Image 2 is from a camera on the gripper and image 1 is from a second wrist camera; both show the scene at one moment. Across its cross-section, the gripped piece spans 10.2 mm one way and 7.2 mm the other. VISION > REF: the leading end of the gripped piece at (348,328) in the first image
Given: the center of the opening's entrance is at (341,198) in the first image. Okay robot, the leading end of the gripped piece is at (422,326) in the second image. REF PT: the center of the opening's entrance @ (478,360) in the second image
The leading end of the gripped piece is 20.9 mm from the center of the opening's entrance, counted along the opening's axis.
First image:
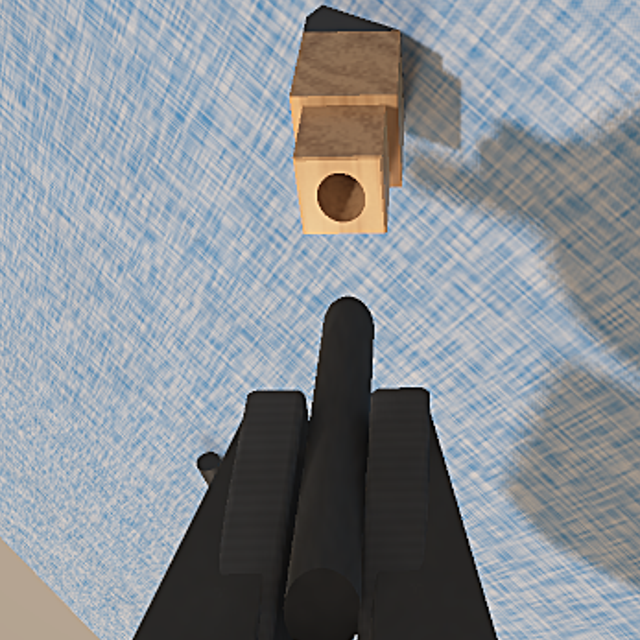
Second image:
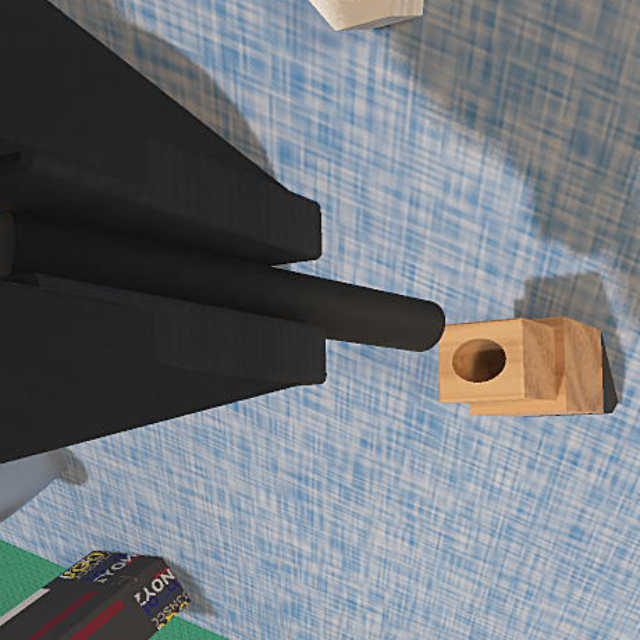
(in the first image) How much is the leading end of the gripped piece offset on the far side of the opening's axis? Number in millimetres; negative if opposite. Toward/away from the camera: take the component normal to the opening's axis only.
4
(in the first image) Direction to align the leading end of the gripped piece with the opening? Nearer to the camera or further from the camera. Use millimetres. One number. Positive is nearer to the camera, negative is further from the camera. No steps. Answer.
4
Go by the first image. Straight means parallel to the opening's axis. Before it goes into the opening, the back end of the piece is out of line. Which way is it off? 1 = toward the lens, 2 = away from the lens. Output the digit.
1
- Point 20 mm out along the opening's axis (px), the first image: (328,303)
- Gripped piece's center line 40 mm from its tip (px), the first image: (324,586)
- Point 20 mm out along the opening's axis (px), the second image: (401,347)
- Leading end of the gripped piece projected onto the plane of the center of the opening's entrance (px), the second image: (500,344)
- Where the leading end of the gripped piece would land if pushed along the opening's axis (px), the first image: (358,217)
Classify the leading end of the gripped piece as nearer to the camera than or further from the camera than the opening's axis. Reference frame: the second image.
Nearer
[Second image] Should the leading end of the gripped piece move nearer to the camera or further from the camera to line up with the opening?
Further
